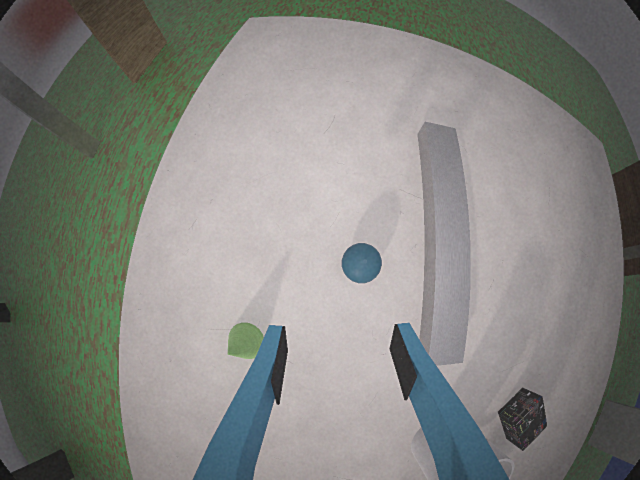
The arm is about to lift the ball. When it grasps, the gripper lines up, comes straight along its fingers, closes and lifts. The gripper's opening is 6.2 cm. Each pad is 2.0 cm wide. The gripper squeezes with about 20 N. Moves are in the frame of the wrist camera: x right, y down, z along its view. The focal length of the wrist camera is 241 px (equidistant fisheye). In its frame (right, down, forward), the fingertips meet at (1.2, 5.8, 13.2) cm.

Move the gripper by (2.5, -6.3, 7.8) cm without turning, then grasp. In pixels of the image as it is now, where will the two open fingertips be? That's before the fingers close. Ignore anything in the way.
(326, 233) and (395, 233)

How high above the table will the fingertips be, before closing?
4.0 cm

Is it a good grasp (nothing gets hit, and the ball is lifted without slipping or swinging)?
No

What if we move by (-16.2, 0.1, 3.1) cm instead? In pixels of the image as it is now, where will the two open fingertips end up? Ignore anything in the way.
(121, 304) and (171, 312)

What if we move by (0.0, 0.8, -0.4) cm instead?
(286, 353) and (392, 351)

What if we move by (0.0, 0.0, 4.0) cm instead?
(293, 317) and (376, 316)

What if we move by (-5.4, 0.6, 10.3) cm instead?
(248, 301) and (308, 303)

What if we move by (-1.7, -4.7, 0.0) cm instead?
(255, 259) and (366, 259)

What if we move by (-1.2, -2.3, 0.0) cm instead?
(264, 300) and (373, 301)

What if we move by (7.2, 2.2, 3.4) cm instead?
(390, 345) and (459, 336)
